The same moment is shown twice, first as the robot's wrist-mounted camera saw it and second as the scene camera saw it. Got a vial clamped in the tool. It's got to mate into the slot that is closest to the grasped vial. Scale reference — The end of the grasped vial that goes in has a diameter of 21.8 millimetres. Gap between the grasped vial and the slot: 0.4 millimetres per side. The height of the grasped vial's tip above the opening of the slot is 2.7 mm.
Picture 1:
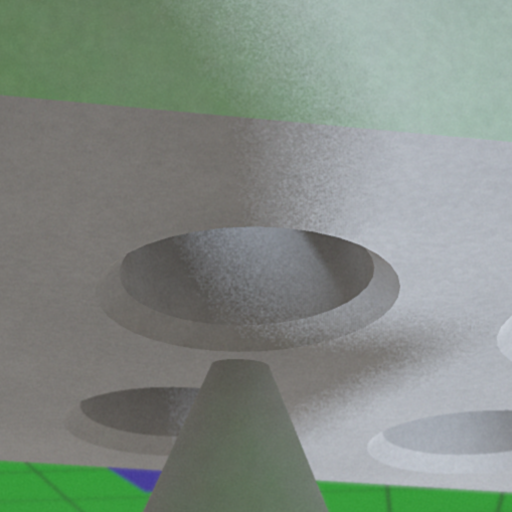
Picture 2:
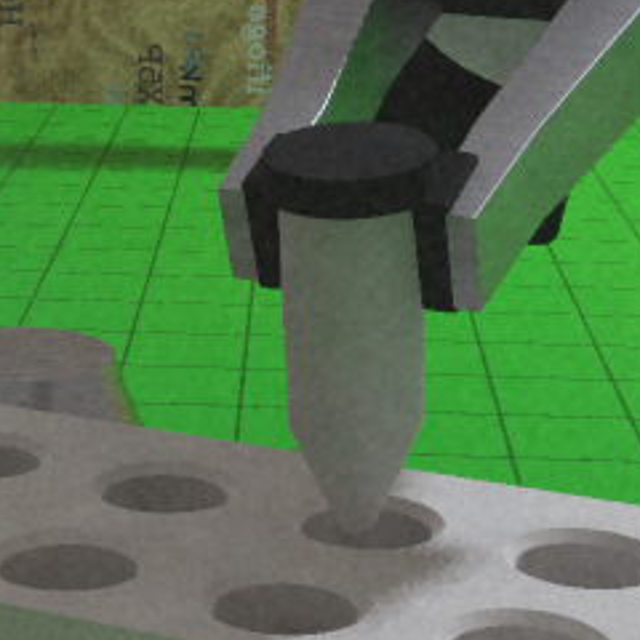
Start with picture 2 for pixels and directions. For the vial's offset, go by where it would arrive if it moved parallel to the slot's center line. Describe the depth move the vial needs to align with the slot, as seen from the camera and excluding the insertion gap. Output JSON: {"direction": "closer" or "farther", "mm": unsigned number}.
{"direction": "farther", "mm": 9.8}
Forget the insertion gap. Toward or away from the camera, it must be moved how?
Away from the camera
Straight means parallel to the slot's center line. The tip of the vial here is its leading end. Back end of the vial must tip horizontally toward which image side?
Right
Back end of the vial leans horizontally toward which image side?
Left
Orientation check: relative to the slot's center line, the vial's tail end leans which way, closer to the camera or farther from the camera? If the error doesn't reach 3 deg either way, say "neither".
closer
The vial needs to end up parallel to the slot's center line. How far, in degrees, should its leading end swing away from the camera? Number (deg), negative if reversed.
-8.4
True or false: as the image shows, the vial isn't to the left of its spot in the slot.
False
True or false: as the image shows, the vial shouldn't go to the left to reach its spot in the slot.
True
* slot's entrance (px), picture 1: [245, 296]
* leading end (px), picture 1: [240, 365]
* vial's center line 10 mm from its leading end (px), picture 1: [237, 471]
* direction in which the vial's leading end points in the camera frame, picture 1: [0.06, -0.95, 0.32]
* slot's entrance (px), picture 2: [366, 520]
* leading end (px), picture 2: [357, 525]
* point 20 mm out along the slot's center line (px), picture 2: [372, 408]
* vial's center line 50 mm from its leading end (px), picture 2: [351, 241]
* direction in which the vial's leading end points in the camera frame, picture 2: [0.06, 0.86, 0.50]
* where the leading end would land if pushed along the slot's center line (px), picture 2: [356, 541]
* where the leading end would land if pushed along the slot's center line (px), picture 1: [239, 338]
